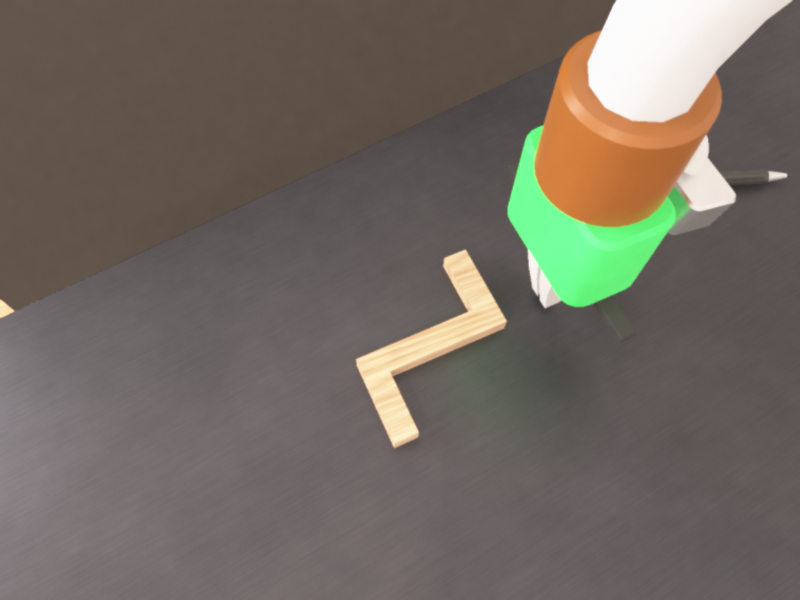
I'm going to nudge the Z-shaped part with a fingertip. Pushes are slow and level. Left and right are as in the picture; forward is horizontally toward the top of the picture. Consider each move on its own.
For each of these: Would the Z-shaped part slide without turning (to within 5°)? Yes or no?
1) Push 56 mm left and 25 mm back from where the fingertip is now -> Yes
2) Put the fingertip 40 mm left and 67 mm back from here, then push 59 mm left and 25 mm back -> No
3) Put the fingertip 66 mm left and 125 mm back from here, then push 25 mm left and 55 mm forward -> No
